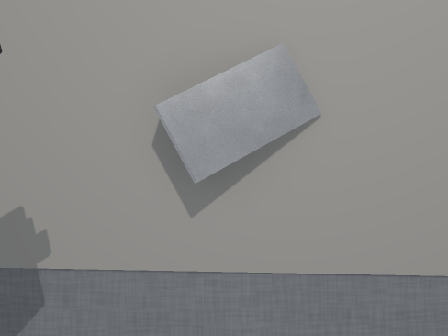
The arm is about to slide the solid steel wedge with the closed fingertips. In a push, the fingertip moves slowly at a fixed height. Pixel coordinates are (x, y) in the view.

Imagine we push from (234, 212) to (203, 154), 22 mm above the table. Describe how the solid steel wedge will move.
It slides, and turns clockwise by about 15° (seen from above).
